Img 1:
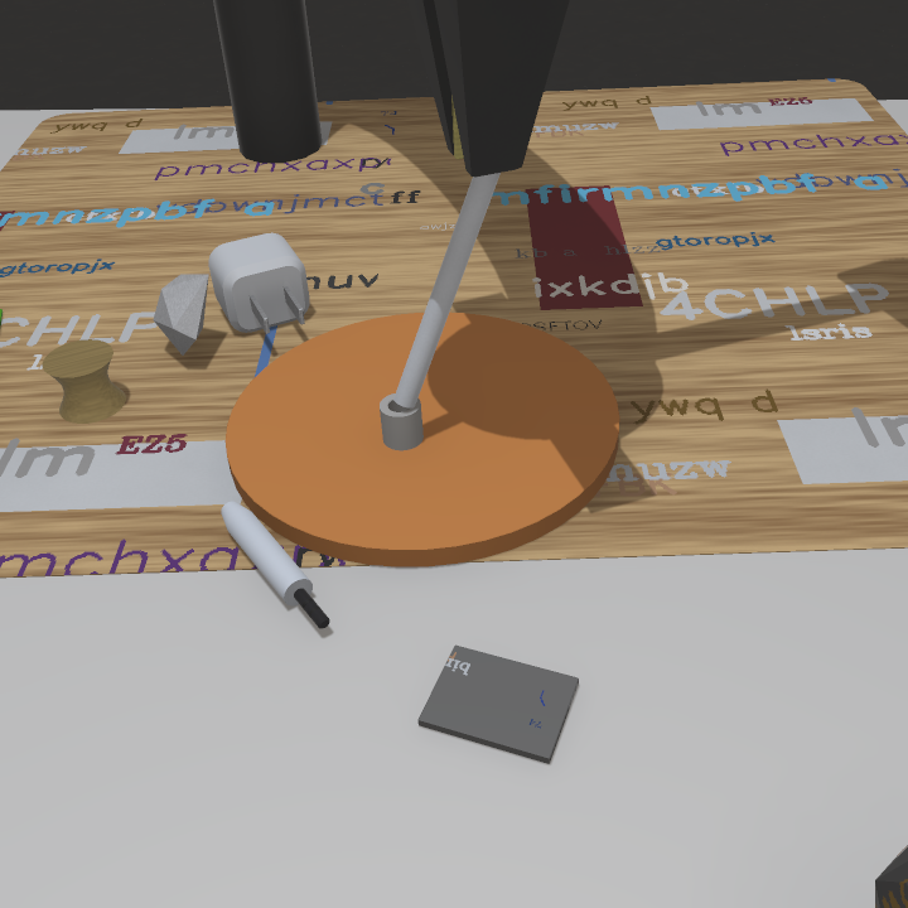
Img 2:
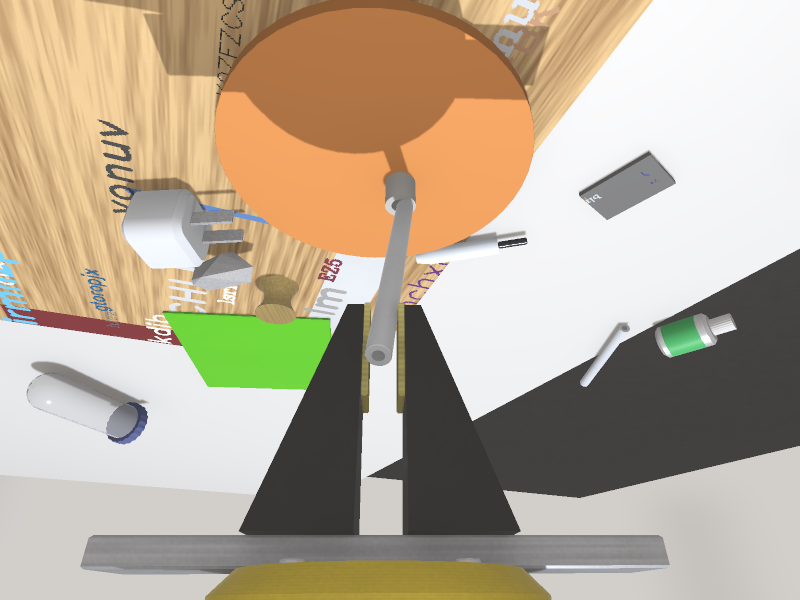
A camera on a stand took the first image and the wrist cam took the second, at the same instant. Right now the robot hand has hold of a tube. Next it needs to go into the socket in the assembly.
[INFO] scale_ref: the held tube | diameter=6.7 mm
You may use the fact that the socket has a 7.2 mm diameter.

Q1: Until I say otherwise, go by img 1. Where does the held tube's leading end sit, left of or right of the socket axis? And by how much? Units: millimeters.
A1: 1.3 mm right
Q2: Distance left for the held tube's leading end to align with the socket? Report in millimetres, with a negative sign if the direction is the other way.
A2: +1.3
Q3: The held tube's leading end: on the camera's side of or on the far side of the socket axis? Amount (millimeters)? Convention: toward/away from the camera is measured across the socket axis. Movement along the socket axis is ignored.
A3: 1.4 mm to the camera's side
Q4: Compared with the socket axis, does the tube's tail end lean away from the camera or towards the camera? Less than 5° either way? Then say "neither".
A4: Away
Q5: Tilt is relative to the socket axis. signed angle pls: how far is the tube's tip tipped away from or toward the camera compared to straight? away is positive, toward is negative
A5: -12°
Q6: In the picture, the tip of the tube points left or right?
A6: left
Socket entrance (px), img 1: [400, 404]
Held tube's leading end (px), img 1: [404, 402]
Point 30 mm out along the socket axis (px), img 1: [391, 317]
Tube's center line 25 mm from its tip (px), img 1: [431, 326]
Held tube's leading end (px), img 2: [404, 207]
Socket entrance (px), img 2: [400, 206]
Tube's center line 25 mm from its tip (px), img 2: [400, 234]
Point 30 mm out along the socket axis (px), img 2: [400, 267]
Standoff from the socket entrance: 1.6 mm
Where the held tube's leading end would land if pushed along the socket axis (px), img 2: [404, 204]
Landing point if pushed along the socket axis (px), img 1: [404, 407]
